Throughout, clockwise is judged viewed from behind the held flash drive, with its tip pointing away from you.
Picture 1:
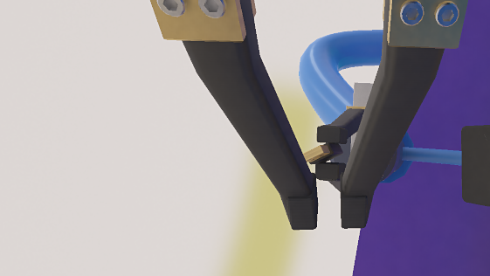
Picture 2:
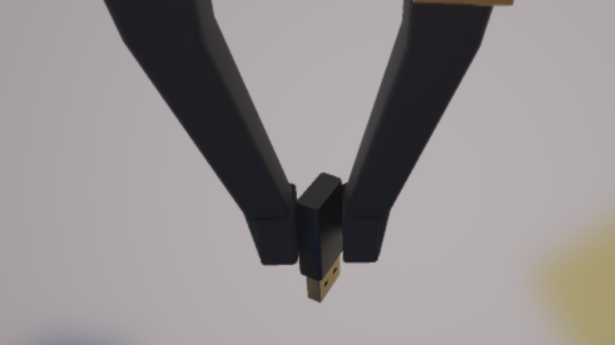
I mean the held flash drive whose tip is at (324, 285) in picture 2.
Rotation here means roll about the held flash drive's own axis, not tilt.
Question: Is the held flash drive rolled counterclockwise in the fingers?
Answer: No
